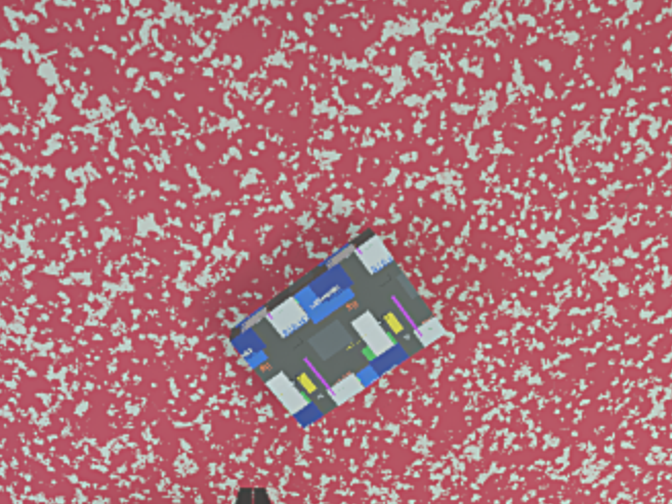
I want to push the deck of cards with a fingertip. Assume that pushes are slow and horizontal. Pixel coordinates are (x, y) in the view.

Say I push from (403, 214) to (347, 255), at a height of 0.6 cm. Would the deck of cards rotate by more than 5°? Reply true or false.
true
